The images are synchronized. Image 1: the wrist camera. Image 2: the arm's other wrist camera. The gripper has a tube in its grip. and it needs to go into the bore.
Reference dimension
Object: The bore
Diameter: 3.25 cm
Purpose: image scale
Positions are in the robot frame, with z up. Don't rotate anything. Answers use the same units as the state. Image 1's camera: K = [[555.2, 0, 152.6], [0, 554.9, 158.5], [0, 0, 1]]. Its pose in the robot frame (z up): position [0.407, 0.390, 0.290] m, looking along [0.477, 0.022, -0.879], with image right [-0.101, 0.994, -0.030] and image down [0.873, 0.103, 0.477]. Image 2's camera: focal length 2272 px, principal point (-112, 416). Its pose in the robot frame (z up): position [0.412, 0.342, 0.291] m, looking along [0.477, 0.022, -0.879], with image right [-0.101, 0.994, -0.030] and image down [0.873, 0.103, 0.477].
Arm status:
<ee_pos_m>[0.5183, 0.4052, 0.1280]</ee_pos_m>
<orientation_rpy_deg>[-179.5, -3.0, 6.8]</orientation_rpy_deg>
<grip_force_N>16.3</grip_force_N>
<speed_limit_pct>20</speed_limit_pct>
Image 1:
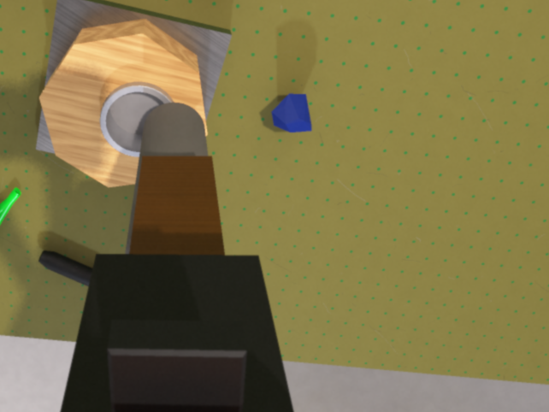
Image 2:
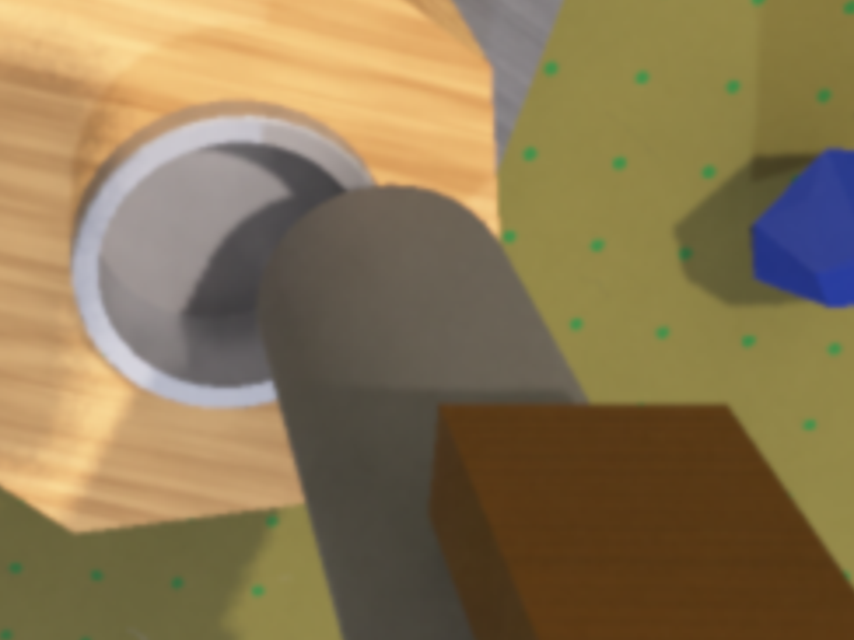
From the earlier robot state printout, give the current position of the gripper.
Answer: [0.5183, 0.4052, 0.1280]

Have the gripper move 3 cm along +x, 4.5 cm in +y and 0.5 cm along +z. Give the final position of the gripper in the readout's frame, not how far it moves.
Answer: [0.5483, 0.4502, 0.1330]
